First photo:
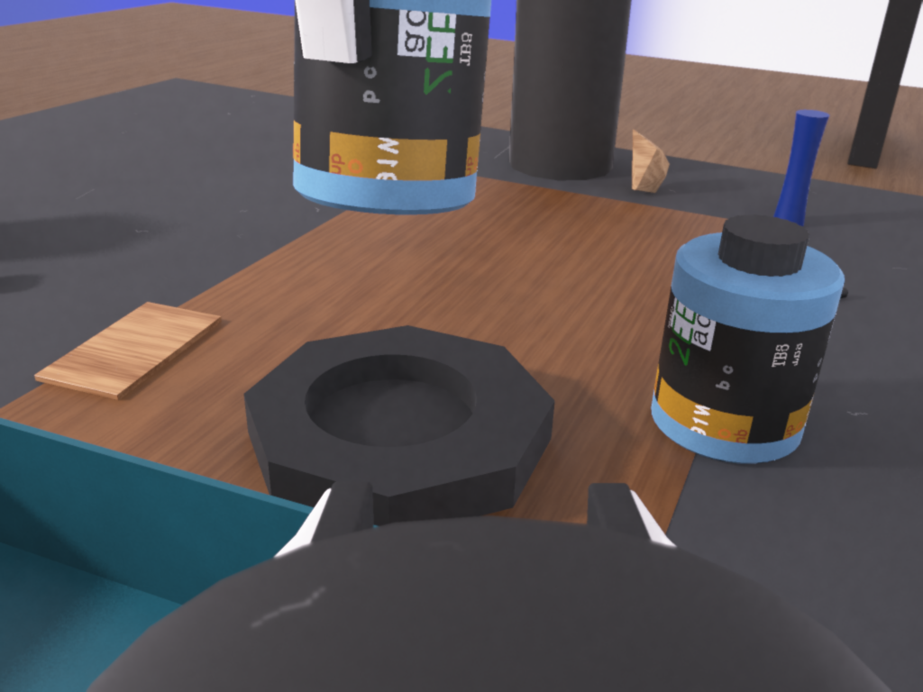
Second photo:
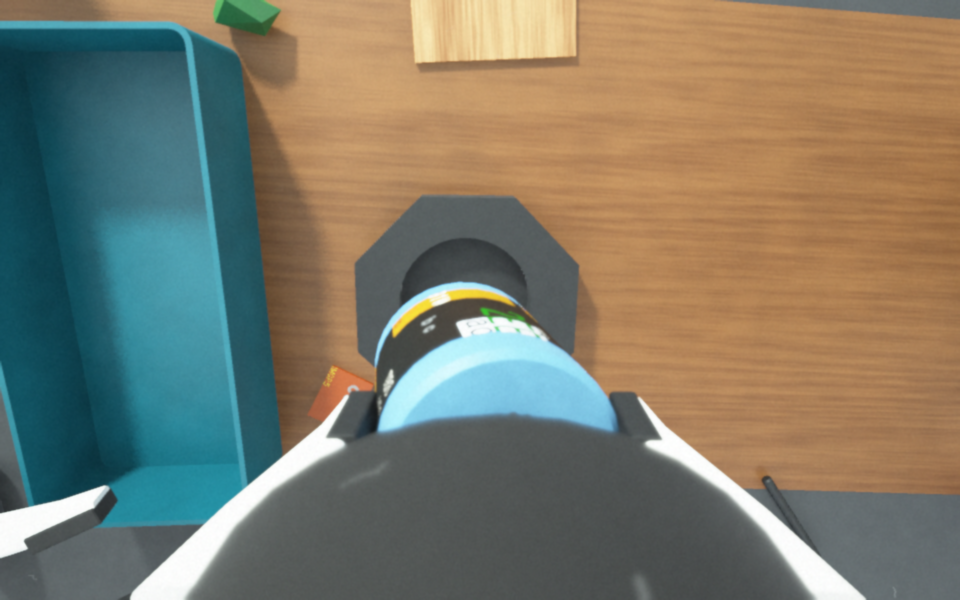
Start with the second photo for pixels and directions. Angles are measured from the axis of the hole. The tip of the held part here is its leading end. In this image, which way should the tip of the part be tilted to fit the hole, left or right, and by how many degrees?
Right, 8 degrees

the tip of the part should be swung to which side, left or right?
right

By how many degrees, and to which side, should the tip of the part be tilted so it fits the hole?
8° to the right

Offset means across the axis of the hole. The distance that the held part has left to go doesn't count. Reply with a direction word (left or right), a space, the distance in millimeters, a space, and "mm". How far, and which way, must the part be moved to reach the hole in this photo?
right 3.3 mm
